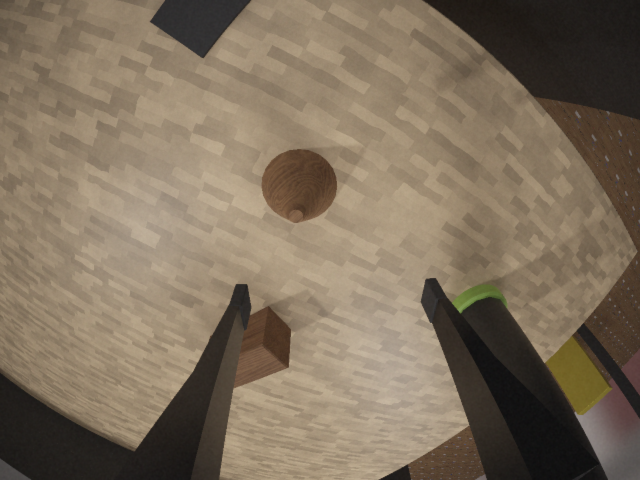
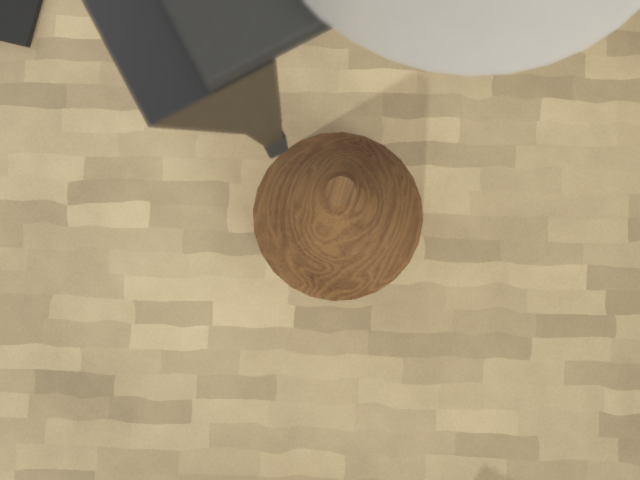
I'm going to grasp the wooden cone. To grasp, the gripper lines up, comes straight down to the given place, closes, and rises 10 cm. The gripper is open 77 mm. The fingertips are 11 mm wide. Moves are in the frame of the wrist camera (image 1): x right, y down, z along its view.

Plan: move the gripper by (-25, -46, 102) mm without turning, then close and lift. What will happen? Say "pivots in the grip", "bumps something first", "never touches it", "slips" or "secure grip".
secure grip
